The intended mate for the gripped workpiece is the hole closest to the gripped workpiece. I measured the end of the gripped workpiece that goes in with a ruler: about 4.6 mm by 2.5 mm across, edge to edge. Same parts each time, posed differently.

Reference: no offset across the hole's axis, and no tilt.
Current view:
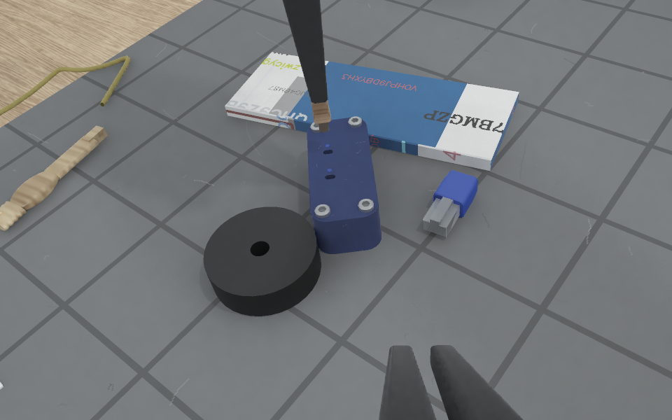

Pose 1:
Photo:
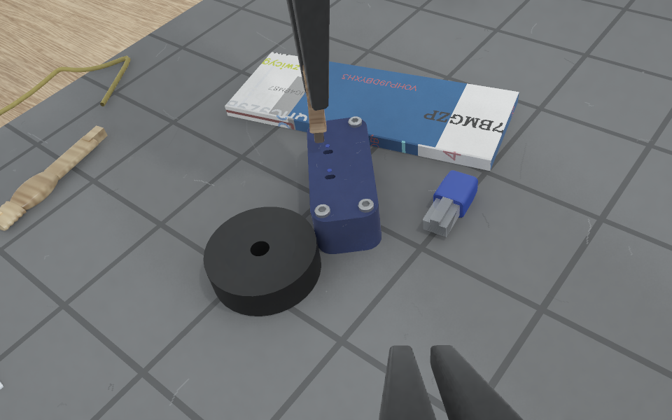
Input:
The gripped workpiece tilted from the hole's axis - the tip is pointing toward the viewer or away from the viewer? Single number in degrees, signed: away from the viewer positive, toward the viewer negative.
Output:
-6
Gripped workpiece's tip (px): (319, 141)
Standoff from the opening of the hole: 7.0 mm
